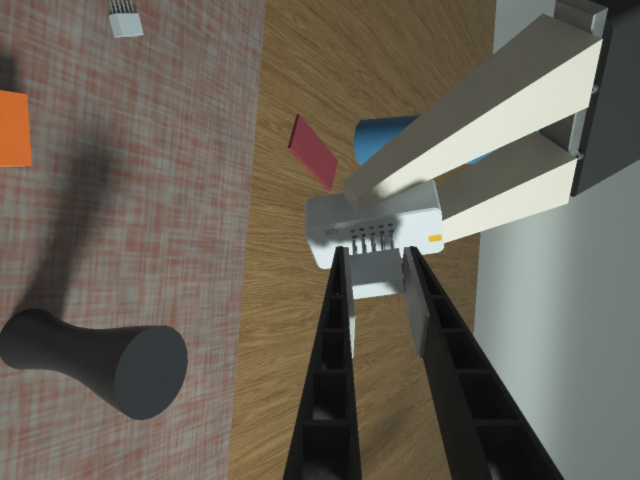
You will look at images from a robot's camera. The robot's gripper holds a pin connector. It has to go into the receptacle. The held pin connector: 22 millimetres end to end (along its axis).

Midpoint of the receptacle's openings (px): (372, 231)
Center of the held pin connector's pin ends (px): (373, 241)
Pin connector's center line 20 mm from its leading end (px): (377, 285)
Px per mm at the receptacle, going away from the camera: 1.8
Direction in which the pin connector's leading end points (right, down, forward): [0.00, -0.77, 0.64]
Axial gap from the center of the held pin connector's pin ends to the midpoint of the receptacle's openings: 2.4 mm
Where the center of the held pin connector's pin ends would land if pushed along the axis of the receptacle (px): (372, 236)
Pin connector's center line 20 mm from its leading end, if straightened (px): (377, 285)
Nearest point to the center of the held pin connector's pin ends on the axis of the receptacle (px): (372, 236)

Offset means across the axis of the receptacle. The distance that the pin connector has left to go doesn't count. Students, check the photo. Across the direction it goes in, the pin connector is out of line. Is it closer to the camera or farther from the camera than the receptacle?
Farther

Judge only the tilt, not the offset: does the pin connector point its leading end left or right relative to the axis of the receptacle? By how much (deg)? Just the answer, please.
0 degrees

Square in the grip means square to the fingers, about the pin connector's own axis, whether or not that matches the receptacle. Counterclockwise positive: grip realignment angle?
-14°
